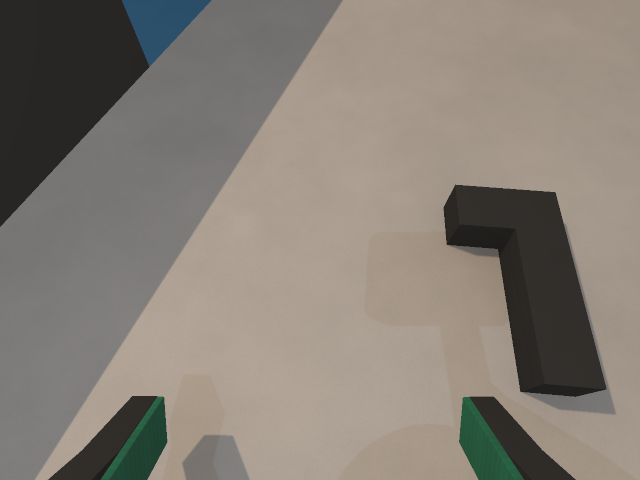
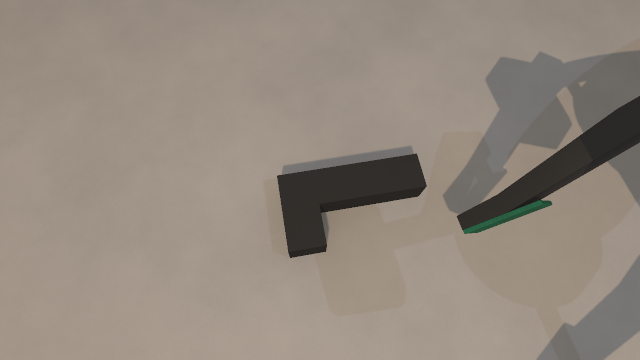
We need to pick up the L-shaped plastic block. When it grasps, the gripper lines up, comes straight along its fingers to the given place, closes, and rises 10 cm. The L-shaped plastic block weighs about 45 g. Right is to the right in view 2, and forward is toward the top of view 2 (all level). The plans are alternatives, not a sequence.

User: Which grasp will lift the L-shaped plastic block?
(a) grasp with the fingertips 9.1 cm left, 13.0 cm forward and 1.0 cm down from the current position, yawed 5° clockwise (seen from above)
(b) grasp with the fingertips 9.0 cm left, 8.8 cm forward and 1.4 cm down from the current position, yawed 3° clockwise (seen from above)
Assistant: (b)
